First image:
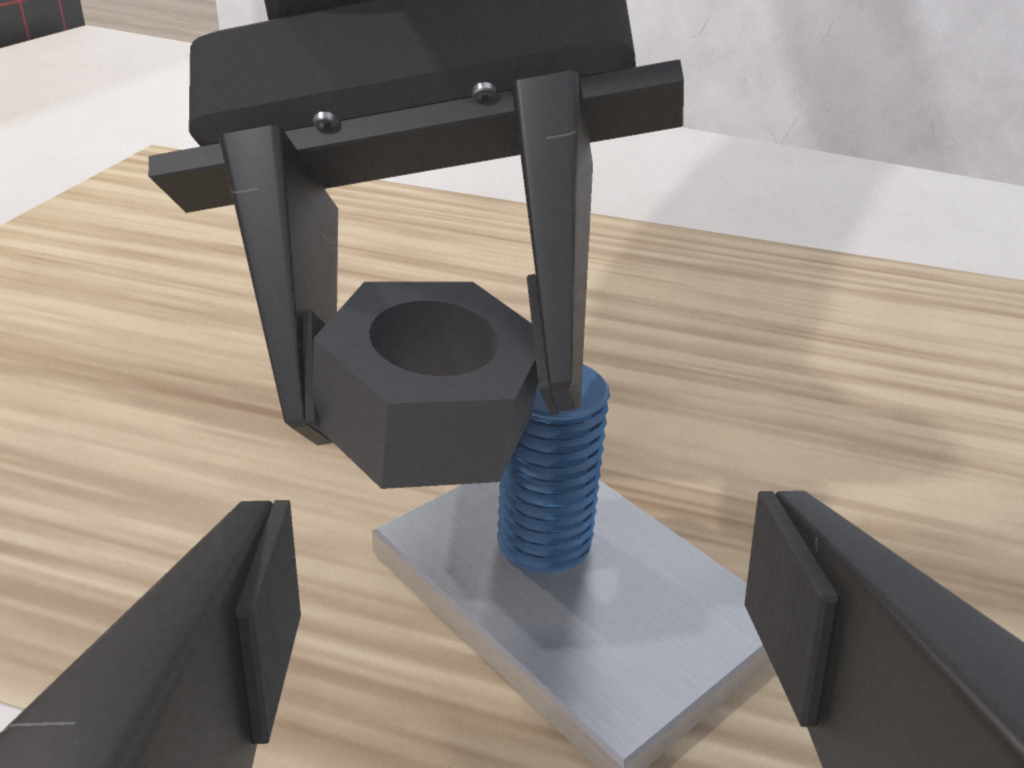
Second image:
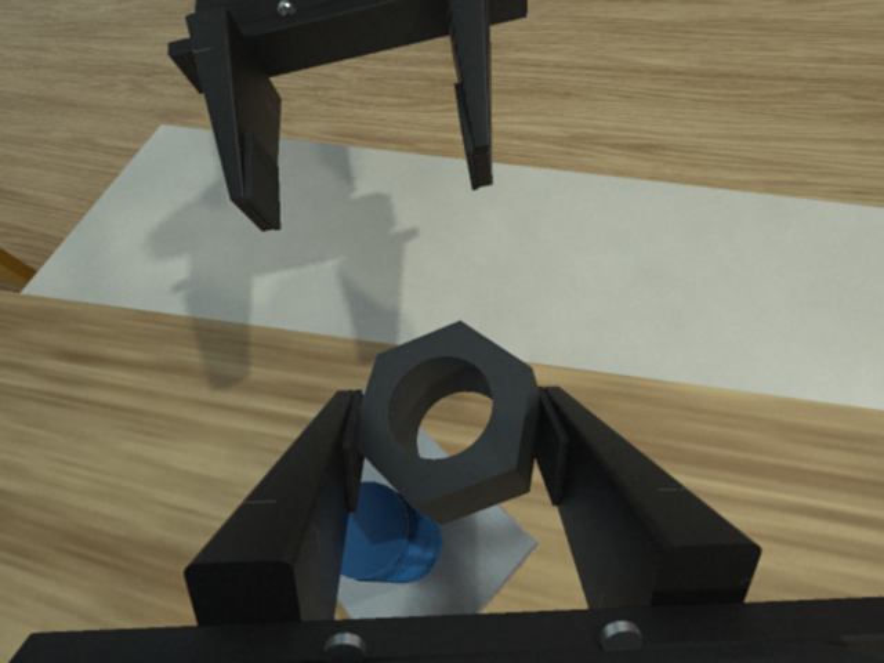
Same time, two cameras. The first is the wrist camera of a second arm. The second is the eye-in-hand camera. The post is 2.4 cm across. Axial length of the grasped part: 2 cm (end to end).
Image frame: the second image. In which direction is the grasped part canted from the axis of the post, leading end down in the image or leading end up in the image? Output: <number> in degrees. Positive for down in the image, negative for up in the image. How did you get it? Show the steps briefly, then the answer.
Leading end at x=461, y=435
20 mm back along its center line: x=439, y=405
If it were straight, that would be at x=448, y=409
The difference has a component of 5.2 px up in the image
At about 4.31 px/mm, that's 5.2 / 4.31 = 1.2 mm
Its rear end leans asin(1.2 / 20) = 3° that way, so its leading end points down in the image
Answer: 3
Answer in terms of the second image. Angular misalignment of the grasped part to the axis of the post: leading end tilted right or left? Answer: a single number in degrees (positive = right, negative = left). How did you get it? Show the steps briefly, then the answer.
Leading end at x=461, y=435
20 mm back along its center line: x=439, y=405
If it were straight, that would be at x=448, y=409
The difference has a component of 9.3 px left
At about 4.45 px/mm, that's 9.3 / 4.45 = 2.1 mm
Its rear end leans asin(2.1 / 20) = 6° that way, so its leading end points right
Answer: 6
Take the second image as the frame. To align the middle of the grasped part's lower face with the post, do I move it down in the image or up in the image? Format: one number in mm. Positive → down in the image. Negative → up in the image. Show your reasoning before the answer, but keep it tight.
Leading end at x=461, y=435, post at x=362, y=527
Gap along the axis ≈ 3.7 mm
Pushed straight on, it lands at x=463, y=439
Its miss has a component of 84.9 px up in the image
Scale that way ≈ 4.01 px/mm
Offset = 84.9 / 4.01 = 21.2 mm
Answer: 21.2
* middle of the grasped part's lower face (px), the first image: x=425, y=419
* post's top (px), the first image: x=556, y=384
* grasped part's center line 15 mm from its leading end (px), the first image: x=431, y=359
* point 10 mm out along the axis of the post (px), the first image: x=559, y=345
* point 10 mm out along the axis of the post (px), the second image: x=348, y=523
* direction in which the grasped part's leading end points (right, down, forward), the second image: [0.29, 0.51, 0.81]
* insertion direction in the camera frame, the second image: [0.18, 0.47, 0.86]
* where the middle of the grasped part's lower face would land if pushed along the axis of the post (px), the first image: x=425, y=434
